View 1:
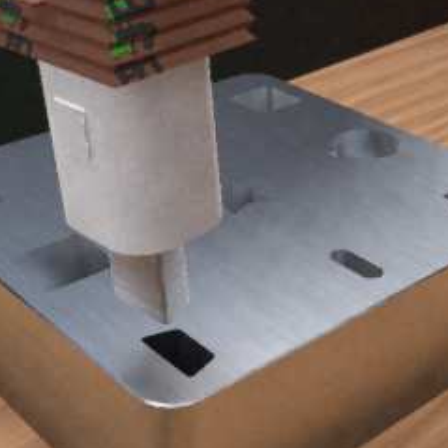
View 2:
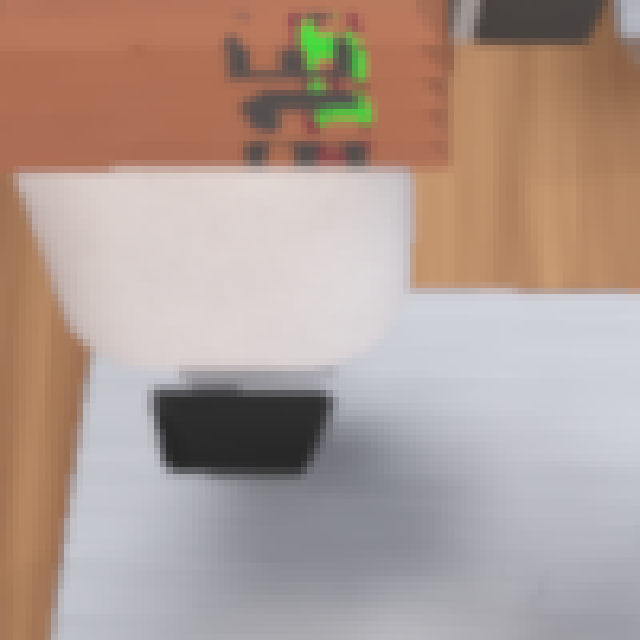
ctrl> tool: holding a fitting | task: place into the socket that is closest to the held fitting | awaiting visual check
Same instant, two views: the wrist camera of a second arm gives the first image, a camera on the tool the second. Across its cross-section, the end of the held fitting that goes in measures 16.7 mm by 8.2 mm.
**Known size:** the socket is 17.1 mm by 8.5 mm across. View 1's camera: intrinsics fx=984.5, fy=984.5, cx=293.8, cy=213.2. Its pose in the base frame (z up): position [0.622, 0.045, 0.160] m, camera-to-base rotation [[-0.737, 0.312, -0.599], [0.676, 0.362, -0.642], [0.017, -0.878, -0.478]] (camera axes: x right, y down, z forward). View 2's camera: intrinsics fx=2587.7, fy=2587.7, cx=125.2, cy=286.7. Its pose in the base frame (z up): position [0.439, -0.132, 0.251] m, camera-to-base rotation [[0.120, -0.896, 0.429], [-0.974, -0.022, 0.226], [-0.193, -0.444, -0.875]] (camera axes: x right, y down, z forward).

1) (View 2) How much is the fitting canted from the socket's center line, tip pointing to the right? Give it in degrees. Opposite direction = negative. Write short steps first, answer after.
Tip at [259, 347]
50 mm back along its center line: [188, 17]
If it were straight, that would be at [152, 42]
The difference has a component of 42.0 px to the right
At about 14.4 px/mm, that's 42.0 / 14.4 = 2.9 mm
Its tail end leans asin(2.9 / 50) = 3° that way, so its tip points to the left
=> -3
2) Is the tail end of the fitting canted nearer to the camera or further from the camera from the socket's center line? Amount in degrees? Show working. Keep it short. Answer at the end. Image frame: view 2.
Tip at [259, 347]
50 mm back along its center line: [188, 17]
If it were straight, that would be at [152, 42]
The difference has a component of 11.3 px further from the camera
At about 11.98 px/mm, that's 11.3 / 11.98 = 0.9 mm
Its tail end leans asin(0.9 / 50) = 1° that way, so its tip points nearer to the camera
=> 1° further
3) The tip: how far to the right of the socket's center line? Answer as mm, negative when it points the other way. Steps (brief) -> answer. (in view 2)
Tip at [259, 347], socket at [238, 432]
Gap along the axis ≈ 11.3 mm
Pushed straight in, it lands at [277, 401]
Its miss has a component of 47.9 px to the right
Scale that way ≈ 11.11 px/mm
Offset = 47.9 / 11.11 = 4.3 mm
=> 4.3
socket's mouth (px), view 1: [180, 349]
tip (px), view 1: [155, 302]
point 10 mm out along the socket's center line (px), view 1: [178, 309]
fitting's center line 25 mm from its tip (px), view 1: [140, 189]
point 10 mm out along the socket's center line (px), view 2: [220, 386]
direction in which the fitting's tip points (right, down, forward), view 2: [0.14, 0.48, 0.87]
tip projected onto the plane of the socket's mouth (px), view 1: [158, 348]
